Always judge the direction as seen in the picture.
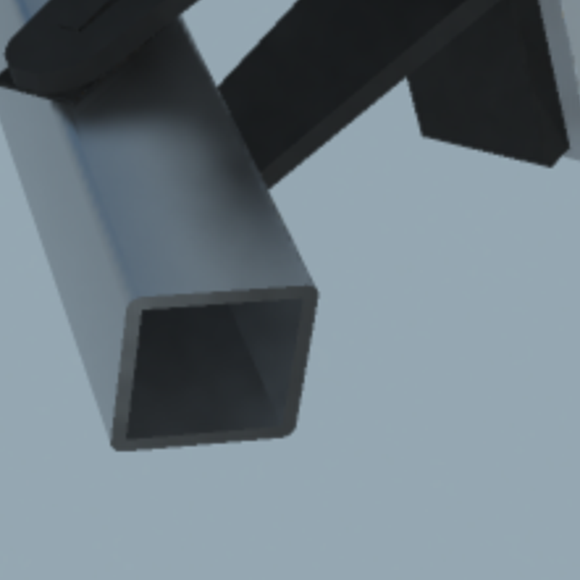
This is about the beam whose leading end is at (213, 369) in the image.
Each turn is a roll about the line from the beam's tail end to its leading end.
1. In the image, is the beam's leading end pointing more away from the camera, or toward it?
toward
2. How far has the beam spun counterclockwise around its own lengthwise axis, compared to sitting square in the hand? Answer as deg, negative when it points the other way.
-21
